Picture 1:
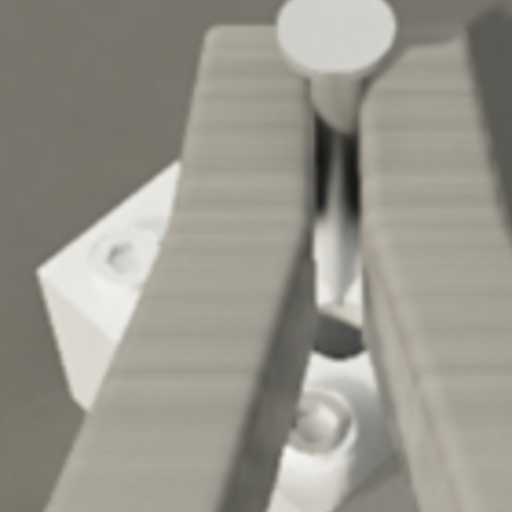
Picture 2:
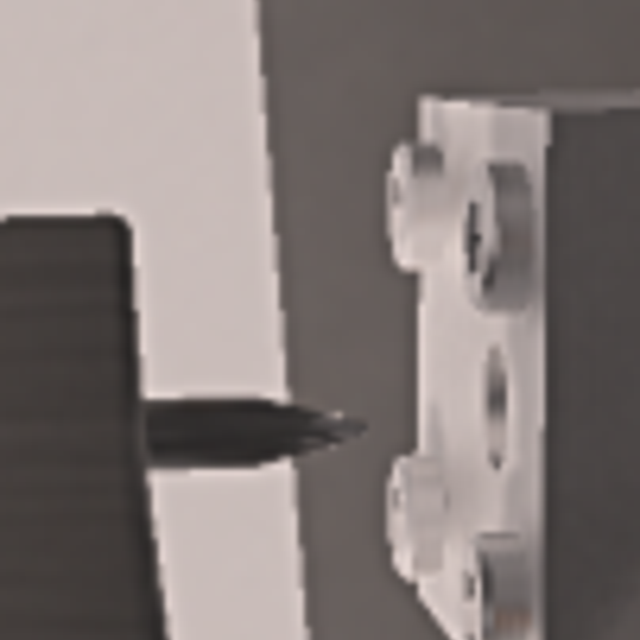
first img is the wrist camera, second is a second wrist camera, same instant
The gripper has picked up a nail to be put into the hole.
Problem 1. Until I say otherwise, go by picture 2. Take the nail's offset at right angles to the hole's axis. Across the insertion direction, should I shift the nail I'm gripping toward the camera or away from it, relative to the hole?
I should shift it away from the camera.
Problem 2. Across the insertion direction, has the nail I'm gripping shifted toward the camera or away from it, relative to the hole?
It has shifted toward the camera.
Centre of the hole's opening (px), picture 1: (339, 330)
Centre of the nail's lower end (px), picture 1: (340, 303)
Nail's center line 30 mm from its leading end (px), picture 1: (336, 59)
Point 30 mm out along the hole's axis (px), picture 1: (337, 104)
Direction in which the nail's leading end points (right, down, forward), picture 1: [0.03, 0.57, 0.82]
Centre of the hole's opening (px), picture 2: (495, 405)
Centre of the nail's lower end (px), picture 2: (365, 428)
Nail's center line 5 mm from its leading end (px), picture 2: (256, 432)
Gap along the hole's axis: 6.1 mm
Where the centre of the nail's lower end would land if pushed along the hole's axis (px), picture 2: (498, 425)
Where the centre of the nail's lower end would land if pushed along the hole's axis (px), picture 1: (340, 342)
